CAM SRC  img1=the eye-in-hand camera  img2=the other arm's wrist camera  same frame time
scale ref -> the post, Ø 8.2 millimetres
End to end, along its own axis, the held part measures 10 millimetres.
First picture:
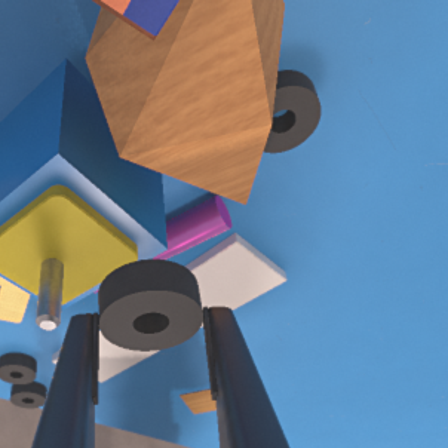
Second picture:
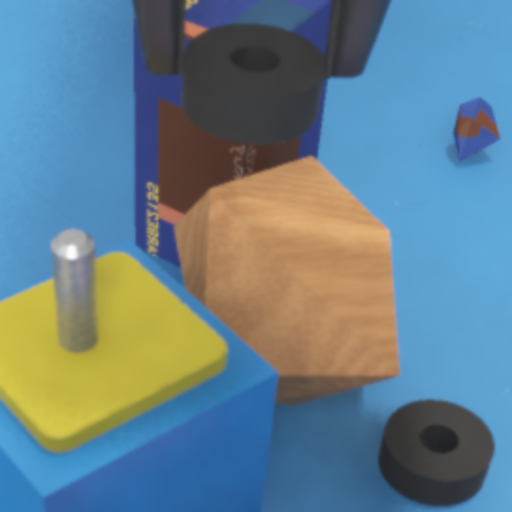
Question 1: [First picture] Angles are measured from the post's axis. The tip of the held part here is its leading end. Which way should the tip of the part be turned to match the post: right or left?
Right

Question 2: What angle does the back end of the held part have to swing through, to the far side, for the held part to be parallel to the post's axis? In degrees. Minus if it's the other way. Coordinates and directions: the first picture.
0

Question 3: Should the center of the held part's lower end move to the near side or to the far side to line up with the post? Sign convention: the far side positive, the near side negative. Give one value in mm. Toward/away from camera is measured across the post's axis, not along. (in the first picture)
32.4

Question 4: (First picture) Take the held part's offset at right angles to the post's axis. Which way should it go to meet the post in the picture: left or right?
Left

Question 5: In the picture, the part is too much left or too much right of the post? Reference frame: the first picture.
Too much right
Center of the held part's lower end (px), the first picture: (148, 292)
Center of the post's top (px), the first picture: (47, 325)
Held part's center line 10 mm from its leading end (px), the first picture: (151, 323)
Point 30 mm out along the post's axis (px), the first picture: (41, 408)
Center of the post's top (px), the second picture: (72, 237)
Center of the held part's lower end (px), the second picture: (249, 106)
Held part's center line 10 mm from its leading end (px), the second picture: (255, 59)
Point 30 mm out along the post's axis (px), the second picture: (63, 93)
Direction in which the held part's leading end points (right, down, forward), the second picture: [-0.05, 0.66, 0.75]
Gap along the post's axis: 10.8 mm
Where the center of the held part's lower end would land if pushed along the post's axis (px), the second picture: (245, 153)
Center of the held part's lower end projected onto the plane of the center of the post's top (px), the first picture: (146, 261)

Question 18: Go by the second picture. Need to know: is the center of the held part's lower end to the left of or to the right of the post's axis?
Right

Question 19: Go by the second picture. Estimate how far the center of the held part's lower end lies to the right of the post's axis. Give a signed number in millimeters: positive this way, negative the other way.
33.4
